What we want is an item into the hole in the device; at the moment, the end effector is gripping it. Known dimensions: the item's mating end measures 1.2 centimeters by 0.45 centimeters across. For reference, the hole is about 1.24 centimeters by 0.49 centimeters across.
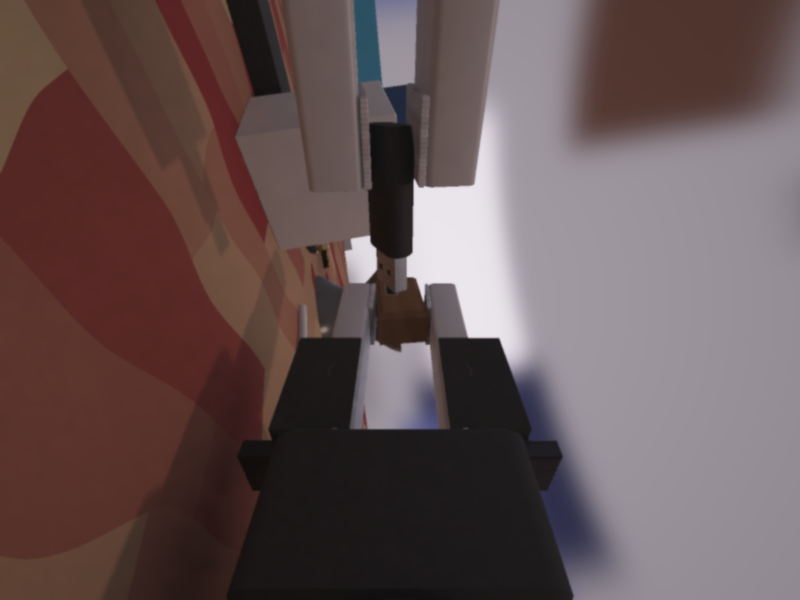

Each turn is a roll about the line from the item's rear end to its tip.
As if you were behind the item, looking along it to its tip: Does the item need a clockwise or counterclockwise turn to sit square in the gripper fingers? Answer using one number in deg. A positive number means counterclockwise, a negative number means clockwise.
-22.3
